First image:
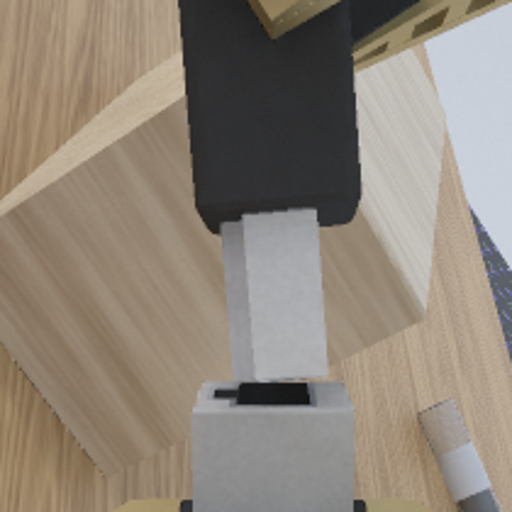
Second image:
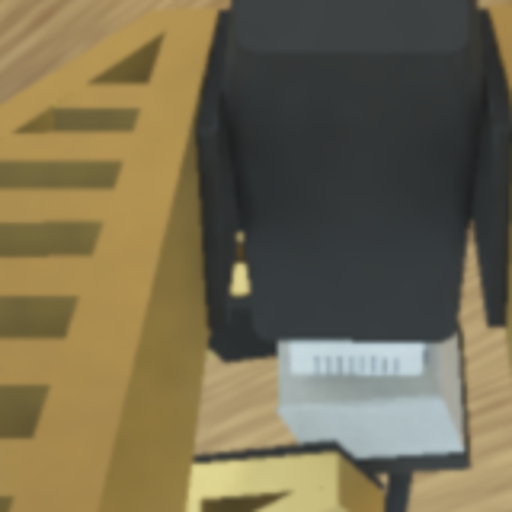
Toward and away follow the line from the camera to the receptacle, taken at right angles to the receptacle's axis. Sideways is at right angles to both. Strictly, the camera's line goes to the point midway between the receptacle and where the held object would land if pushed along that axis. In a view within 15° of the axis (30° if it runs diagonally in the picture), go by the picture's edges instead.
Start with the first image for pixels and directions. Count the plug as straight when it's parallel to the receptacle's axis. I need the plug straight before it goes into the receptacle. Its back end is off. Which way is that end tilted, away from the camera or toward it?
Away from the camera.

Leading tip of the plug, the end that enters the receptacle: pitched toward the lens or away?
Toward the lens

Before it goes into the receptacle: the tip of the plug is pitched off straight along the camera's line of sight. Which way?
Toward the lens

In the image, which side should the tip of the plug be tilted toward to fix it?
Left

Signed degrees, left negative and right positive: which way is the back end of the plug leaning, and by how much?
-5°

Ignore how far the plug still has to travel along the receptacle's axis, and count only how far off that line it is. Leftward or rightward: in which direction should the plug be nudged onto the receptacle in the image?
Leftward

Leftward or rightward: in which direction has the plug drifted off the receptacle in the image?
Rightward
